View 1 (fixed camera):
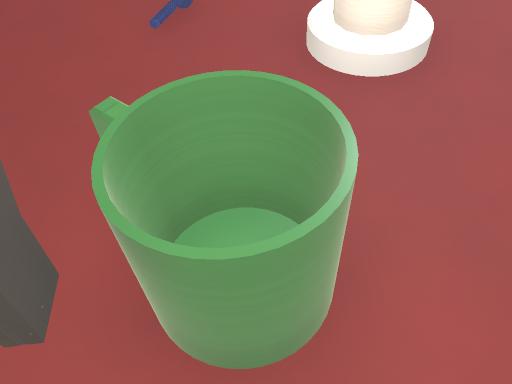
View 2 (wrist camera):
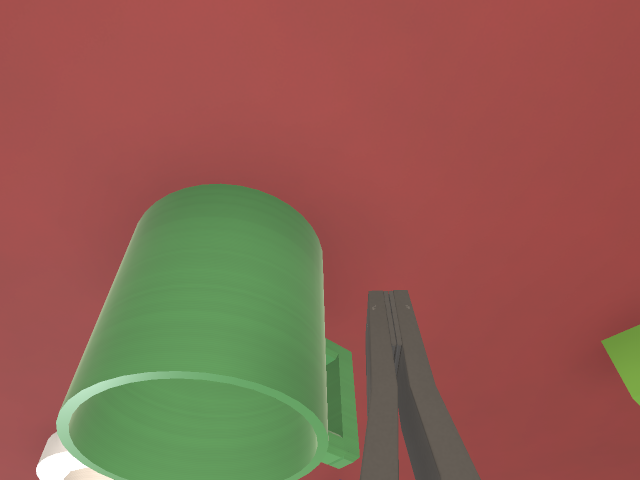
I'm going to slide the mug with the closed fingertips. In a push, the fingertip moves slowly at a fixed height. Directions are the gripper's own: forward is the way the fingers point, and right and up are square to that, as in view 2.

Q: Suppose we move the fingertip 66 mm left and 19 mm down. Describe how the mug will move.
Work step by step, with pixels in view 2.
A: The push goes from [385, 315] to [173, 359].
In view 2, it goes mostly left.
The center of mass is at [230, 328]. Projected to the push's height, it's at [220, 398].
The push's line passes above the center of mass.
Pushing left, above the center of mass, turns it counterclockwise.
Answer: It slides, and turns counterclockwise by about 35° (seen from above).

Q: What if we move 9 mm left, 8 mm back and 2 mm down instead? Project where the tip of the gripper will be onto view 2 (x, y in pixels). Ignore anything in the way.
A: [357, 343]

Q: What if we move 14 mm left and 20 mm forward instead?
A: [335, 267]
